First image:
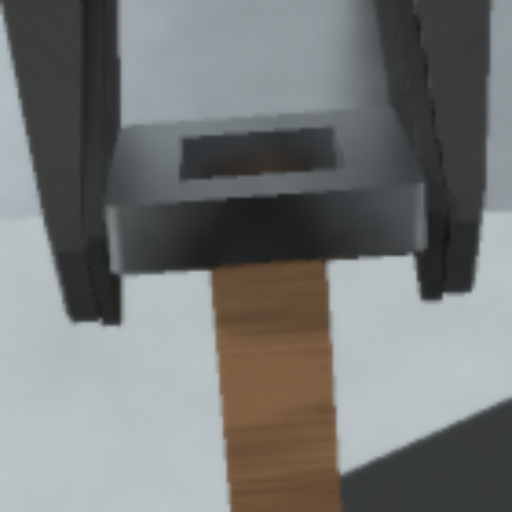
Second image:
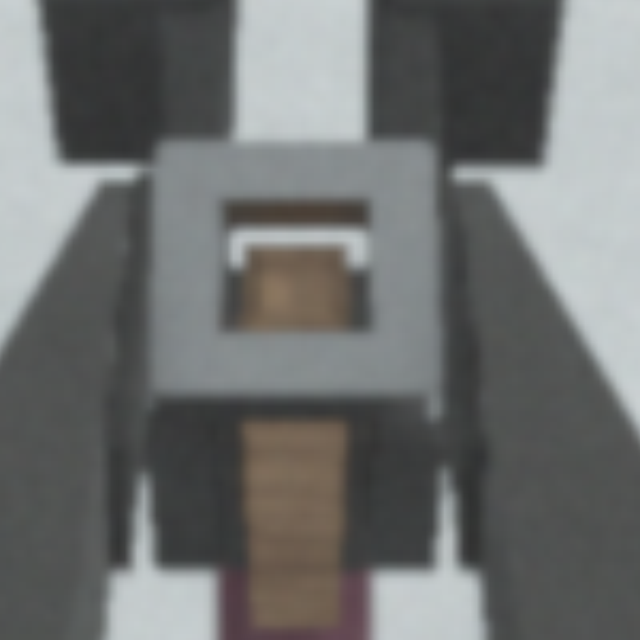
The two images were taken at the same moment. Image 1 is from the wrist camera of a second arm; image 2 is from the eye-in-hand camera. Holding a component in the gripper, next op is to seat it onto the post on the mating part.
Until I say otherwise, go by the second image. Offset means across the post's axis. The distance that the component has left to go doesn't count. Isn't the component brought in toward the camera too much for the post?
Yes

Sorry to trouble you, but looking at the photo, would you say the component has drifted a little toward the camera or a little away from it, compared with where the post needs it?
toward
